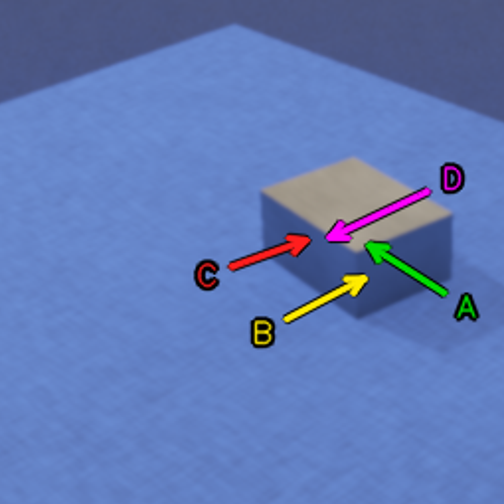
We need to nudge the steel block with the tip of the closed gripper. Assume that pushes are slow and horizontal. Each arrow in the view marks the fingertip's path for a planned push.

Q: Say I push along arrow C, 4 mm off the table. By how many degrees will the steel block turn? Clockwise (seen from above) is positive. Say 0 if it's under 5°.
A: 29
